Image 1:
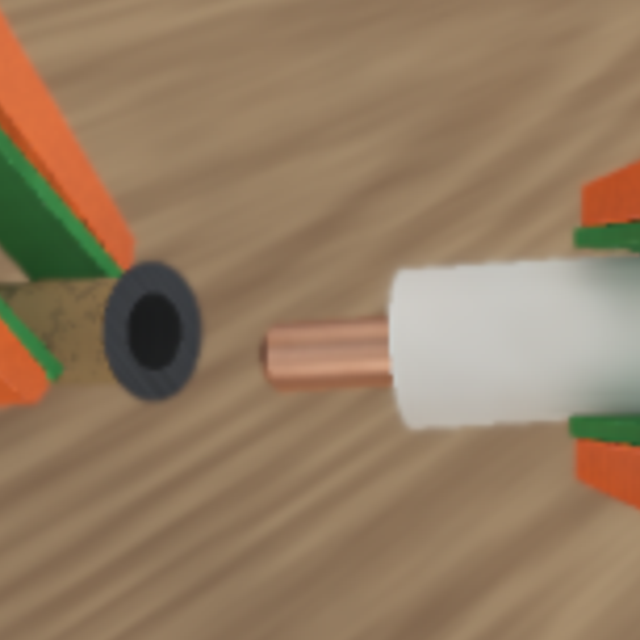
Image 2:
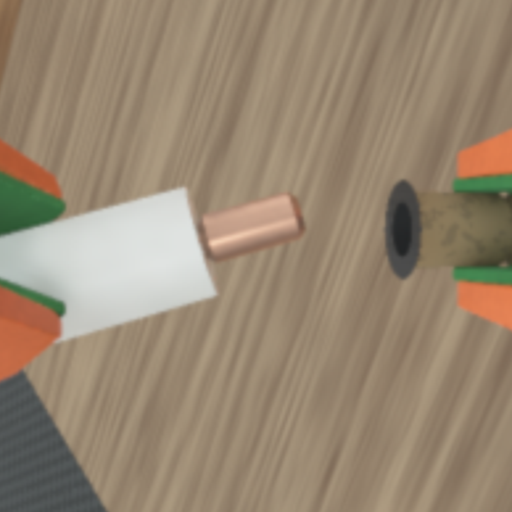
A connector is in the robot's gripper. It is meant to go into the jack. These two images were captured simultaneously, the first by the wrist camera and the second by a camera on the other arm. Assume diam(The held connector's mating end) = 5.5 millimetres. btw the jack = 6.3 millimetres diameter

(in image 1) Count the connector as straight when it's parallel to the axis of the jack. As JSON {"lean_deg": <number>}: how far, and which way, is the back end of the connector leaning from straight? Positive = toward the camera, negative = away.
{"lean_deg": -21}
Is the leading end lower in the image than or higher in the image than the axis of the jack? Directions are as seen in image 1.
lower
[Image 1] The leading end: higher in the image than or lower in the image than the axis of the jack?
lower
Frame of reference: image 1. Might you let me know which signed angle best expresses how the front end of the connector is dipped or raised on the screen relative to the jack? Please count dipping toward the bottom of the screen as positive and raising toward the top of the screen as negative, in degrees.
+3°
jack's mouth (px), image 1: (154, 331)
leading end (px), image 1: (267, 358)
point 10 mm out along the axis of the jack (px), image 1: (254, 330)
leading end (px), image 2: (301, 213)
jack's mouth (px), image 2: (402, 229)
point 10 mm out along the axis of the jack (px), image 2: (317, 229)
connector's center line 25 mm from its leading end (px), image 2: (69, 278)
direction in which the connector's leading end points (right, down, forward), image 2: [0.94, -0.28, 0.20]
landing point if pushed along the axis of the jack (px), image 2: (398, 214)
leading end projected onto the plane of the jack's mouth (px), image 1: (152, 359)
